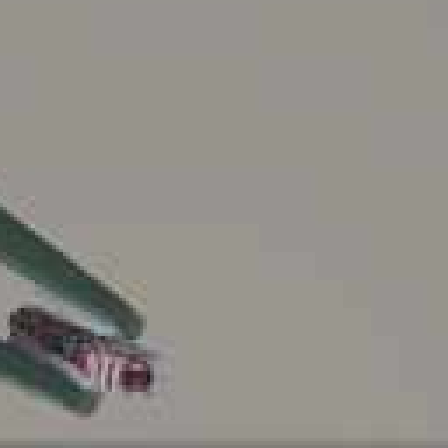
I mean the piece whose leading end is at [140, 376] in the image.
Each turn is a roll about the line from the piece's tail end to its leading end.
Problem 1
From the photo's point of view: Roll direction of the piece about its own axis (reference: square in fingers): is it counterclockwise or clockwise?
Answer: counterclockwise
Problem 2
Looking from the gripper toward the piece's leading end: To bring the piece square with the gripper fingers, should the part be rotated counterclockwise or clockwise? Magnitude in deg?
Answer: 27° counterclockwise
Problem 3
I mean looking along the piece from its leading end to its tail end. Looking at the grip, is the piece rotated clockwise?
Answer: no
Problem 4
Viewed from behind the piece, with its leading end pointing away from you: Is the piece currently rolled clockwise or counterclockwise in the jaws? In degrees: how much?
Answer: 27° clockwise
